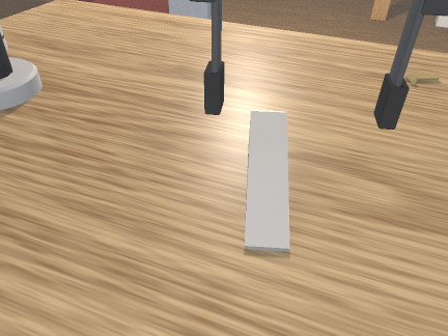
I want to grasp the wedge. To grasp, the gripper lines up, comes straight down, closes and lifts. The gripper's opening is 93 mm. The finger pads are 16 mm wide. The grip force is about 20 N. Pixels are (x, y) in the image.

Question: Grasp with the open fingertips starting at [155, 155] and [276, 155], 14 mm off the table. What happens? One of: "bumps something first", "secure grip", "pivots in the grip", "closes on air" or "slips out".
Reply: bumps something first
